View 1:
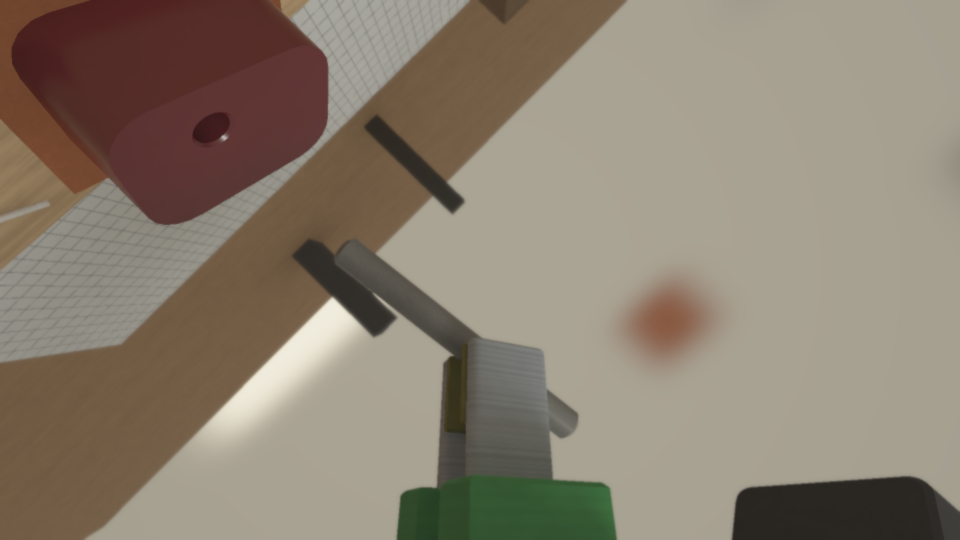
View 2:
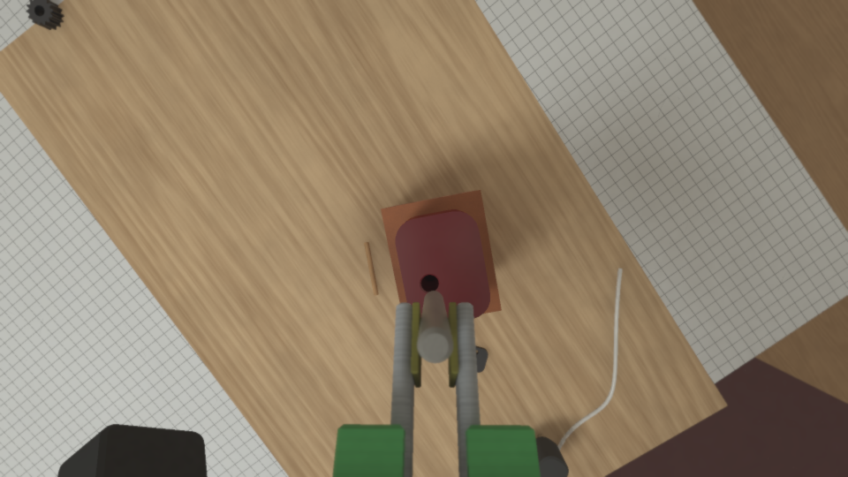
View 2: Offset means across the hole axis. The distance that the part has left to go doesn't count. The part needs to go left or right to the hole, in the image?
Left
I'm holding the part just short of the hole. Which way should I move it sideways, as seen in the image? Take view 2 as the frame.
Left.
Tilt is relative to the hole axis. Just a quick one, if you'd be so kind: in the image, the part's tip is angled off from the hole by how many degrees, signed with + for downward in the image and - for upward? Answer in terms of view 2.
+8°
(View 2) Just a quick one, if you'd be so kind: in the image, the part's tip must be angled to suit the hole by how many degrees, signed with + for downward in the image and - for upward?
-8°
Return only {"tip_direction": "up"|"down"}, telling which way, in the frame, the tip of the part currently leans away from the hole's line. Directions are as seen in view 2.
{"tip_direction": "down"}
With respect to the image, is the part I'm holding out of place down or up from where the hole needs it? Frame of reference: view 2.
up
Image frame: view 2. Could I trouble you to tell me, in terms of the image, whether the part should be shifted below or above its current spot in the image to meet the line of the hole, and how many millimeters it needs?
Below, 3.0 mm
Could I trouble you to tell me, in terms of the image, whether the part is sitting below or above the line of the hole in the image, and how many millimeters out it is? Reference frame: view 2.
Above, 3.0 mm
